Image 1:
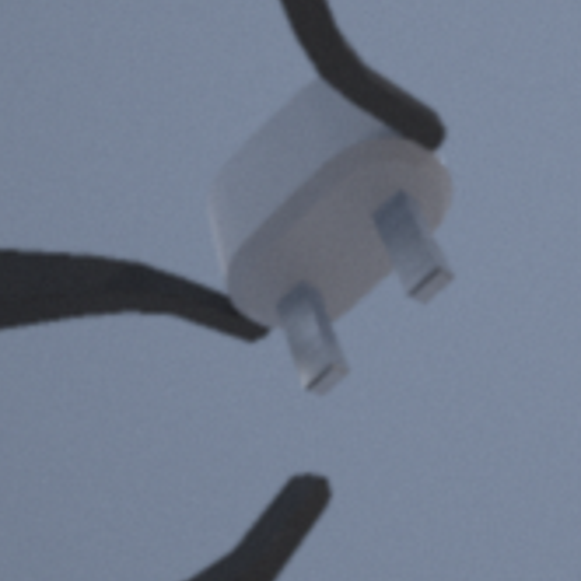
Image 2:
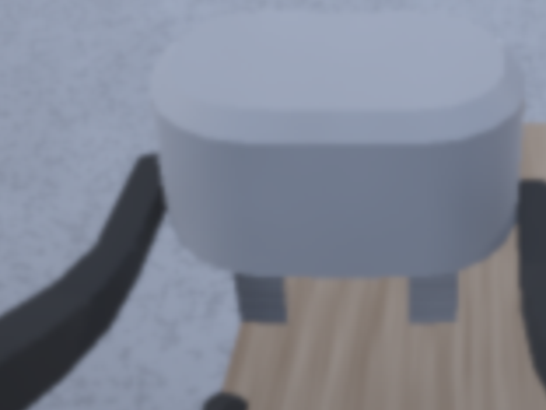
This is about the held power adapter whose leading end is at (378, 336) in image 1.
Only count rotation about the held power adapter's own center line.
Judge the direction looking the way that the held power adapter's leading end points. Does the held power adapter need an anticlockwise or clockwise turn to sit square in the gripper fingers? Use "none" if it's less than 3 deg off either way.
Clockwise
